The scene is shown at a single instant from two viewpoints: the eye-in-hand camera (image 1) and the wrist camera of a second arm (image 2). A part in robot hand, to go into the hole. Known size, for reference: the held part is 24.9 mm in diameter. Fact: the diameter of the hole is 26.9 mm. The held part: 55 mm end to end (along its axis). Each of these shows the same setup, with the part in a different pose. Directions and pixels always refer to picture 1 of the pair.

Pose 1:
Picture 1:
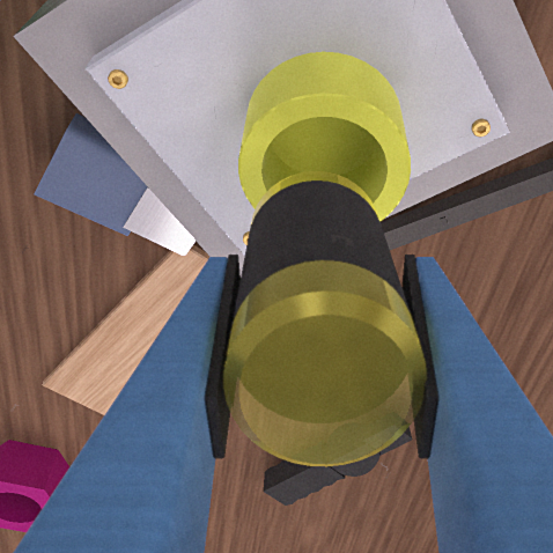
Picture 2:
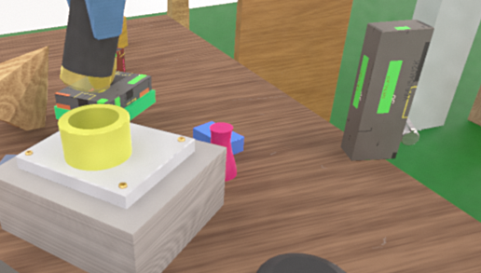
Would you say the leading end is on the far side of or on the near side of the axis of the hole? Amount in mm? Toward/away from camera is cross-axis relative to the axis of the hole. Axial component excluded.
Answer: far side, 2.0 mm

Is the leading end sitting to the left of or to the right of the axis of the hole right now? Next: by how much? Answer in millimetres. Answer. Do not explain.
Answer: left, 1.9 mm
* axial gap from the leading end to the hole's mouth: 17.4 mm

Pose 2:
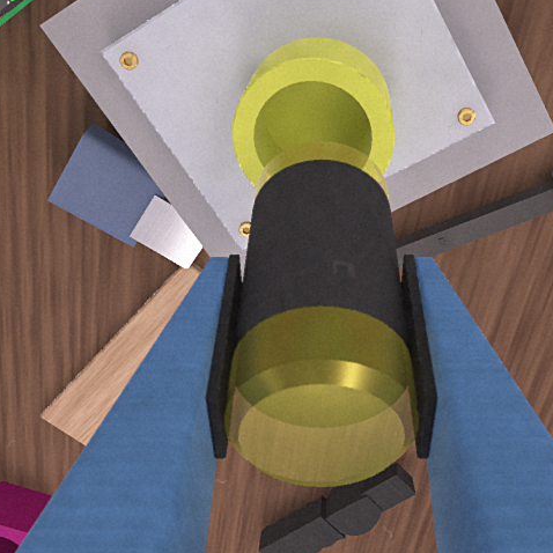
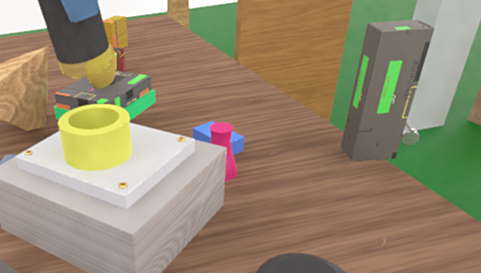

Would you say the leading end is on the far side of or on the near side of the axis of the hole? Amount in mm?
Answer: far side, 0.2 mm

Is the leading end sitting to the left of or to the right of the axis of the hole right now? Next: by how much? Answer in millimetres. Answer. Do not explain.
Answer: right, 3.5 mm
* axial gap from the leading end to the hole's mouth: 27.6 mm

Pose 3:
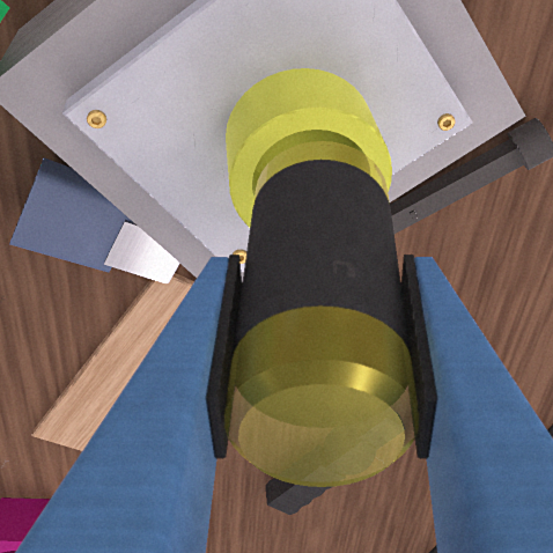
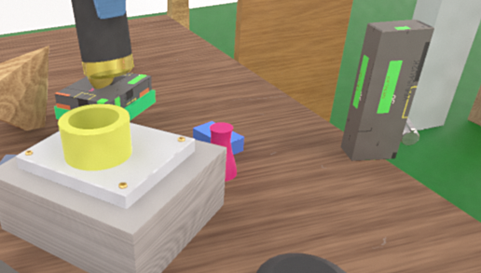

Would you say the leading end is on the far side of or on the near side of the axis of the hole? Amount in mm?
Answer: near side, 11.2 mm
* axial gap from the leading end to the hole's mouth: 21.0 mm

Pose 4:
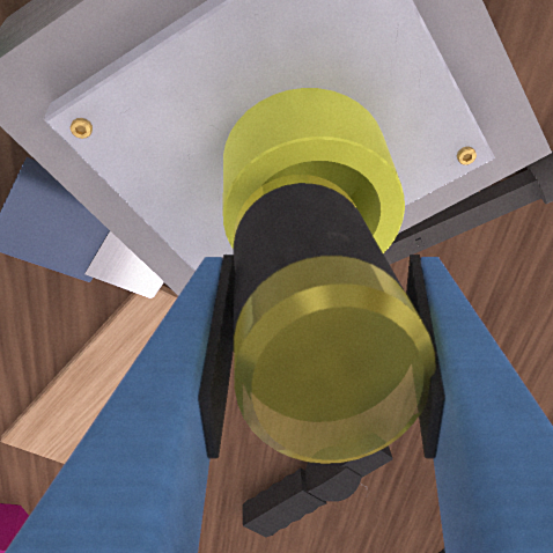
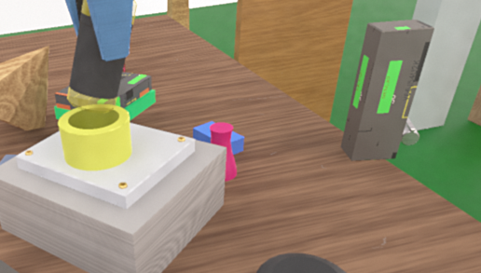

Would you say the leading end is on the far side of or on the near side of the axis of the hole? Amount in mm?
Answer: near side, 0.7 mm

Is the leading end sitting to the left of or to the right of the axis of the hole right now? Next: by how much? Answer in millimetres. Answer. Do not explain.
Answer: left, 3.9 mm
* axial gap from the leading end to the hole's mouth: 5.3 mm

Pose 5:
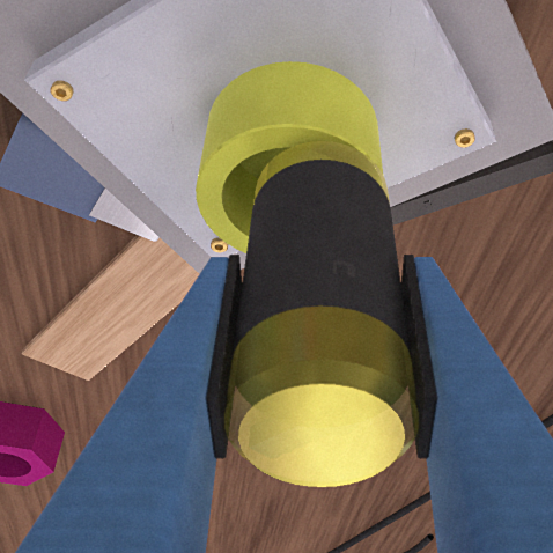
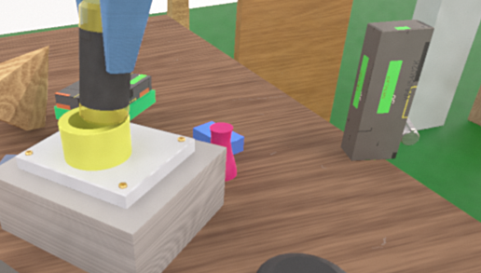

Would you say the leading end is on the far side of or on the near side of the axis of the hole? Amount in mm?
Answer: near side, 3.9 mm

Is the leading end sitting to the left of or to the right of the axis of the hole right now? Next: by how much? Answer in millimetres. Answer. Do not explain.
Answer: right, 5.9 mm
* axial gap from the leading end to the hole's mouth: 1.6 mm

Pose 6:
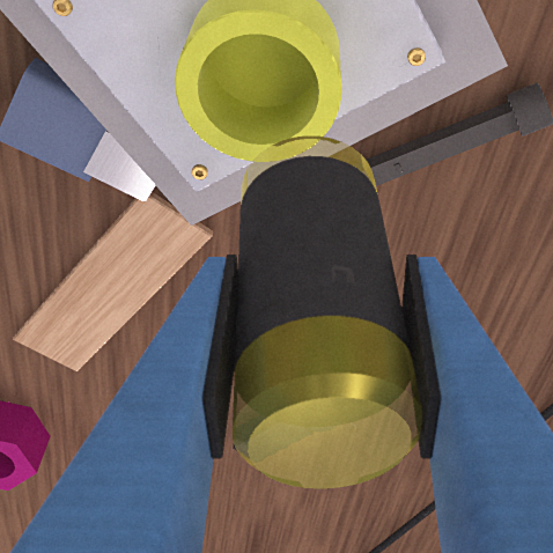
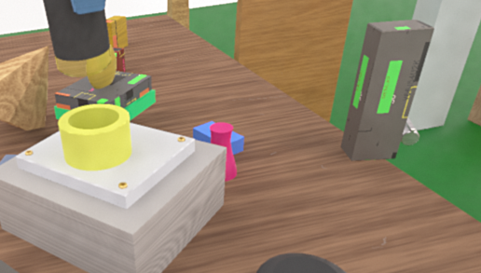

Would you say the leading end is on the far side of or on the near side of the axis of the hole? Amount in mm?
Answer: far side, 2.8 mm

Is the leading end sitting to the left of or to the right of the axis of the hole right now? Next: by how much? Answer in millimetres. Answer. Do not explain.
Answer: right, 11.8 mm
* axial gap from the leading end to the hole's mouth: 30.7 mm
